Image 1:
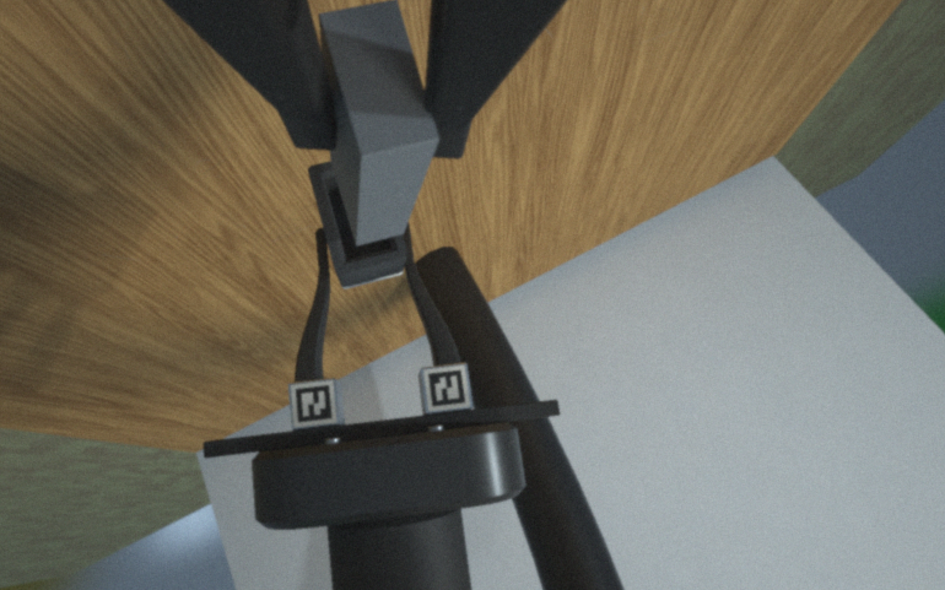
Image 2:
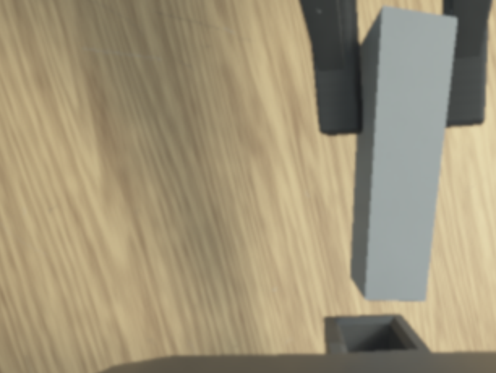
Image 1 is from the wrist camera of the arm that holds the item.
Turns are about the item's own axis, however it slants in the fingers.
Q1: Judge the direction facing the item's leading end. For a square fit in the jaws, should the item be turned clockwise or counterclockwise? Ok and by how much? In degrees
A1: counterclockwise, 21 degrees

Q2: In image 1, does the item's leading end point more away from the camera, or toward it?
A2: away

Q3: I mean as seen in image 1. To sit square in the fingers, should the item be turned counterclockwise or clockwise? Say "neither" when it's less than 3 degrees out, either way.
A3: clockwise
